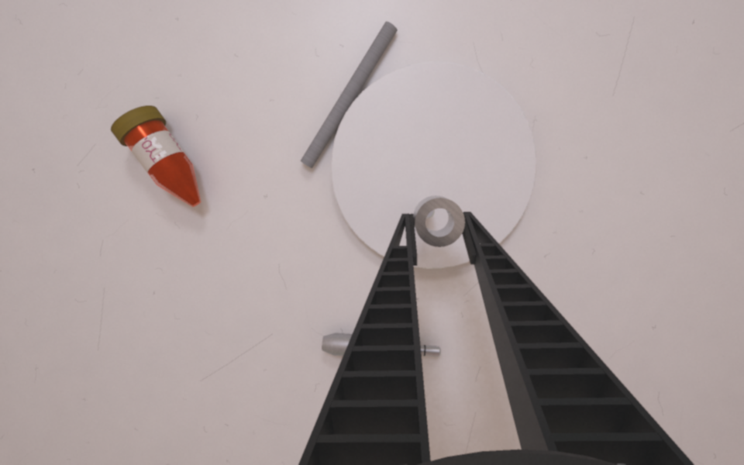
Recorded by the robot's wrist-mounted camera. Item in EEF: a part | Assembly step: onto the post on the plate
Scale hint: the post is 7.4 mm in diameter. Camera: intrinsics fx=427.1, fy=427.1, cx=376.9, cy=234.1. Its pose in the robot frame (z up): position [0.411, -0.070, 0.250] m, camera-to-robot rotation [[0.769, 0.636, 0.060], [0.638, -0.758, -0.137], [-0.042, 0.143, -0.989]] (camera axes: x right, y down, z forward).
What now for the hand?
It's lined up and straight, so push it straight on.

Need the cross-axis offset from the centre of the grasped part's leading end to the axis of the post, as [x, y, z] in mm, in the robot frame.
[-0.8, -0.7, 0.0]

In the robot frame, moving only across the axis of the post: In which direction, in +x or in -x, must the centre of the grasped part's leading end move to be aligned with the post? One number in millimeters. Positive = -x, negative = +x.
1

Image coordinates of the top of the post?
(427,211)

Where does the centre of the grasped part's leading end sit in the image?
(435,217)

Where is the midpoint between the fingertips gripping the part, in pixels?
(436,217)

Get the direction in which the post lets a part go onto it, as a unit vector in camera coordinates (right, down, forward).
[0.04, -0.14, 0.99]

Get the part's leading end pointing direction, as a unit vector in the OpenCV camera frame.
[0.04, -0.14, 0.99]

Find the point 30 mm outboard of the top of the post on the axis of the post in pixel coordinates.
(432,217)

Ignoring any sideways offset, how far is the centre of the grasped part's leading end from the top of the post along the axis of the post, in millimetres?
Hard to tell when looking along the axis: about 23 to 46 mm. A look from the side would settle it.

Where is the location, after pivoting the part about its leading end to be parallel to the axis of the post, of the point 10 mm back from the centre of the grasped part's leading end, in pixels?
(437,220)

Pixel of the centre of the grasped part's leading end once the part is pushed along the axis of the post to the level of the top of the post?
(429,211)
